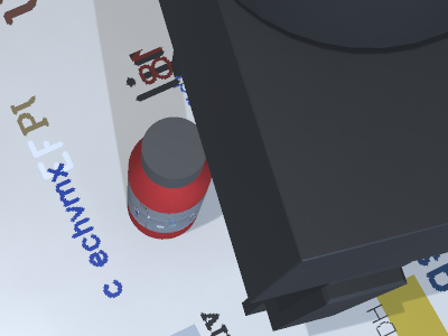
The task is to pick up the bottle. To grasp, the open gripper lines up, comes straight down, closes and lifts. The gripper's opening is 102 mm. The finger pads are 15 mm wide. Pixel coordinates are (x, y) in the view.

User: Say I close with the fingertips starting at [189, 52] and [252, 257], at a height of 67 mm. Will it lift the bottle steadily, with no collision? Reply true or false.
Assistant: false
